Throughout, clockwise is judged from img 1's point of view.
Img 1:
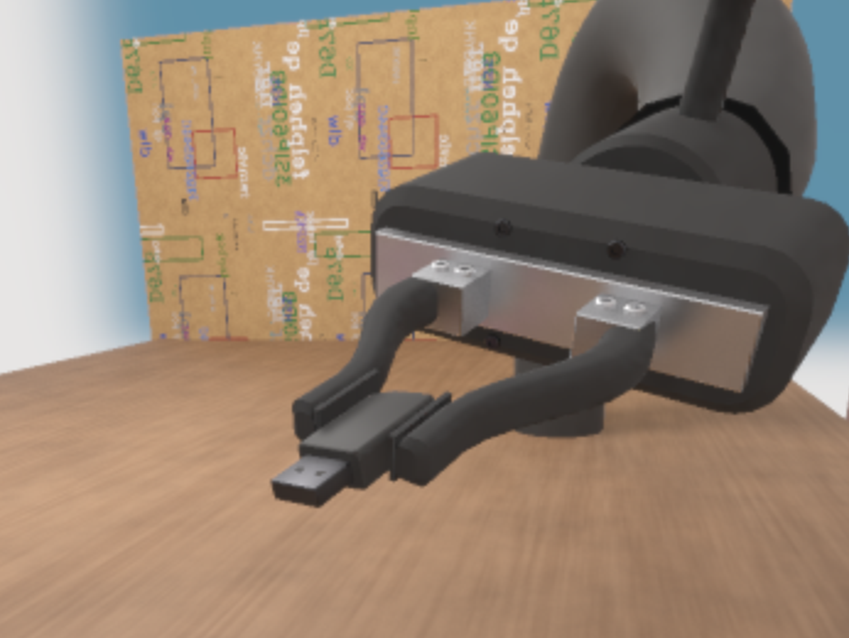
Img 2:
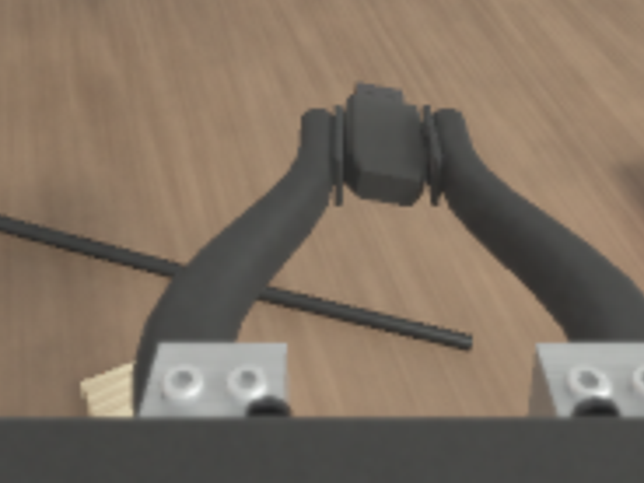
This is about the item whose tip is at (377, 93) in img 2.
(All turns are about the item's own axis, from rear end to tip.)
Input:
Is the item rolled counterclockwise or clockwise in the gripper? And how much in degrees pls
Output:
counterclockwise, 11 deg

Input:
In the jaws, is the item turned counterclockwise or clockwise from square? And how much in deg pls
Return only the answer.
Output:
counterclockwise, 11 deg
